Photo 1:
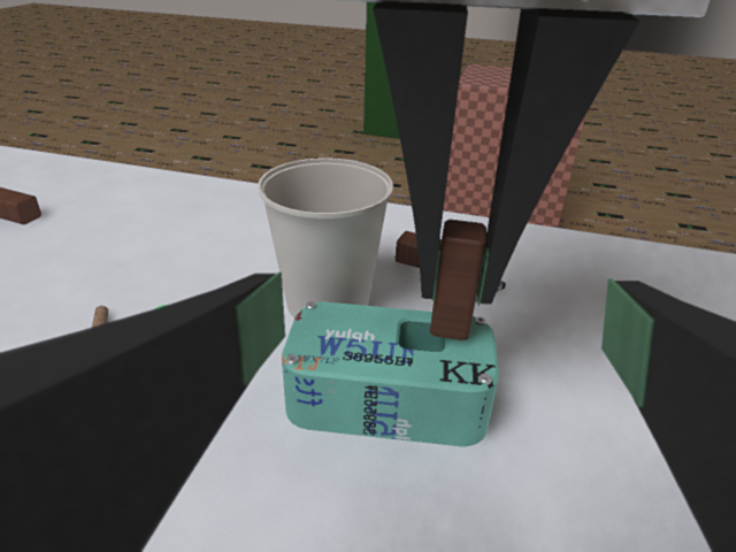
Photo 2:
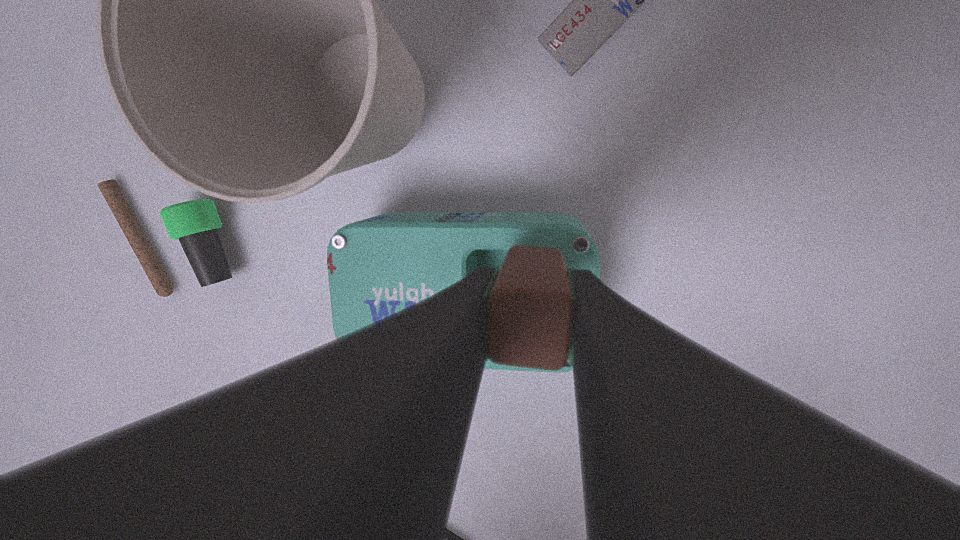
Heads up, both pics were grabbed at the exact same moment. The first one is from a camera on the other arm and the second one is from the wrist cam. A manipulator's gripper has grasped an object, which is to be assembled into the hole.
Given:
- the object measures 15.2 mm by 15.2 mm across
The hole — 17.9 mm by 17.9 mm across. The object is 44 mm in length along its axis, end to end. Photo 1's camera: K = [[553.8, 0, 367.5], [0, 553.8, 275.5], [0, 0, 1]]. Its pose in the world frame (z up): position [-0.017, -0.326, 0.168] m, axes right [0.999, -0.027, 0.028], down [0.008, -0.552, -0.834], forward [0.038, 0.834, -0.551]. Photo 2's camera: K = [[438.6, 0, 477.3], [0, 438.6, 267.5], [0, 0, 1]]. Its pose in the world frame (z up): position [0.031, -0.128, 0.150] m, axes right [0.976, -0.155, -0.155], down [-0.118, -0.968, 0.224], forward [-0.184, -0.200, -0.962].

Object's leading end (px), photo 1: (449, 327)
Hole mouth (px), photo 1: (422, 333)
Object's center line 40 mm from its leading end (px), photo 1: (463, 239)
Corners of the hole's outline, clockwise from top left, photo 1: (401, 318), (445, 322), (445, 351), (398, 346)
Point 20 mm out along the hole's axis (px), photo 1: (426, 292)
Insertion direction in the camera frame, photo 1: [-0.03, 0.83, 0.55]
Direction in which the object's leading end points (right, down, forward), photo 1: [-0.04, 0.83, 0.55]
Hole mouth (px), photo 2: (496, 281)
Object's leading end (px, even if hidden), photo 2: (533, 273)
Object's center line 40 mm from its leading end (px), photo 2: (529, 323)
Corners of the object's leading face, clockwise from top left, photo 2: (510, 246), (561, 251), (556, 299), (507, 294)
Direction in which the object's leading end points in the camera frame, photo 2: [0.14, -0.22, 0.96]
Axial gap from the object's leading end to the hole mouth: 0.002 m
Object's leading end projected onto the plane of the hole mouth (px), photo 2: (533, 271)
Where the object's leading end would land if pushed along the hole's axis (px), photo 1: (449, 331)
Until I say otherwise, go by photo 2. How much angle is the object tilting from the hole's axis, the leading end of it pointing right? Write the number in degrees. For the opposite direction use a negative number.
-1
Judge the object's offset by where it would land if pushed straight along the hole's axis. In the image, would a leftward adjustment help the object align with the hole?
Yes
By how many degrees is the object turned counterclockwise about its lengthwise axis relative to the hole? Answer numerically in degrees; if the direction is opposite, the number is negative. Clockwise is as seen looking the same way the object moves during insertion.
-4
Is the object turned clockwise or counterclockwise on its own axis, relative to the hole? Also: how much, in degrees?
Clockwise, 4 degrees
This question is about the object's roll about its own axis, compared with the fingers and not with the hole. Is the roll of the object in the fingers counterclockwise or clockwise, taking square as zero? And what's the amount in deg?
Clockwise, 4 degrees
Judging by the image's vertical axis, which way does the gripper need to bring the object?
Down
